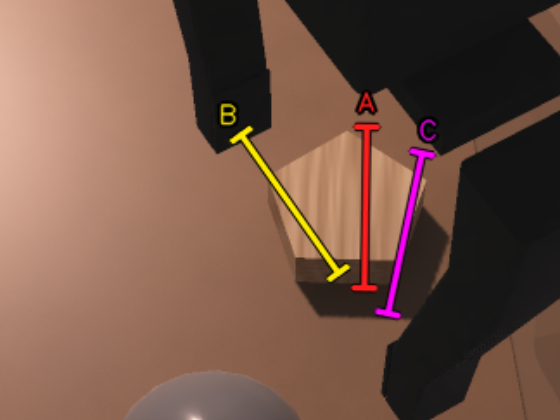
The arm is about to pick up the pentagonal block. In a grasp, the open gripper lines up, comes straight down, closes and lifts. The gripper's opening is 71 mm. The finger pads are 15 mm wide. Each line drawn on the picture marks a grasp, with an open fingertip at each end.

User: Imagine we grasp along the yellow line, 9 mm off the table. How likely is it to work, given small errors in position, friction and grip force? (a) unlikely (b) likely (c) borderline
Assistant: a
